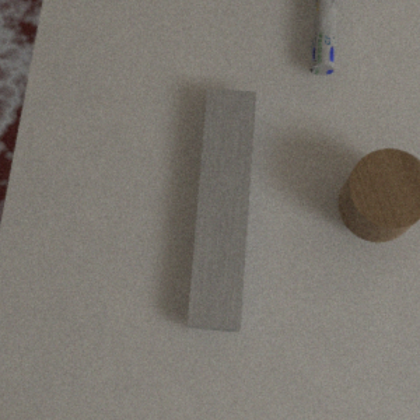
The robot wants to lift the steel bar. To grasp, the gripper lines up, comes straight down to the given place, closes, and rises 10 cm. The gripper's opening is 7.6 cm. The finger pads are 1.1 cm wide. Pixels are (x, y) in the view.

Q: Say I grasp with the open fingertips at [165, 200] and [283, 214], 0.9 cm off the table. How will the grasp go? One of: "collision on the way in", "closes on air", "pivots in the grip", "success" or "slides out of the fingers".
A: success
